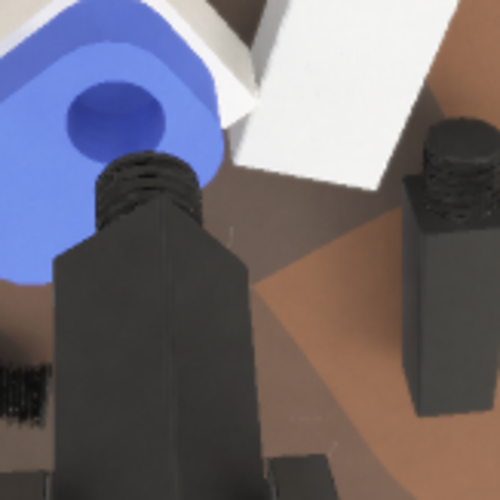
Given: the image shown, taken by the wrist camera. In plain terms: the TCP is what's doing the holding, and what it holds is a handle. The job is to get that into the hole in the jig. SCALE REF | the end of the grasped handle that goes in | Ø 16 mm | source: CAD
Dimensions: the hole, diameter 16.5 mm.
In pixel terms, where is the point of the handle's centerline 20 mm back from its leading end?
[152, 290]

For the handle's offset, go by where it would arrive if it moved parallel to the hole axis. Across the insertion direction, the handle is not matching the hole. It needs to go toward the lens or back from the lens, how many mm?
Back from the lens, 2.7 mm.

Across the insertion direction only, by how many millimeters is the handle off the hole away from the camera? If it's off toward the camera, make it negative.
-2.7 mm

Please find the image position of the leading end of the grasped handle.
[147, 186]

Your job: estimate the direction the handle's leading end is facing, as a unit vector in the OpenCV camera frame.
[-0.06, -0.71, 0.70]

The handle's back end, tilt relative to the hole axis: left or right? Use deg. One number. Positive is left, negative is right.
0

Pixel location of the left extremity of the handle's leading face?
[98, 187]

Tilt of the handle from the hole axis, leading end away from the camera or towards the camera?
towards

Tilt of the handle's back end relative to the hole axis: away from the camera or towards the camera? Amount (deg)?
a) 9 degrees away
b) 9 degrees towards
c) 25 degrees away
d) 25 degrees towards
a

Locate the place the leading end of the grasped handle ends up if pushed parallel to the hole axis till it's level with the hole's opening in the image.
[144, 109]

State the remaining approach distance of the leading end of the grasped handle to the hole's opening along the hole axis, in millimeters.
21.1 mm
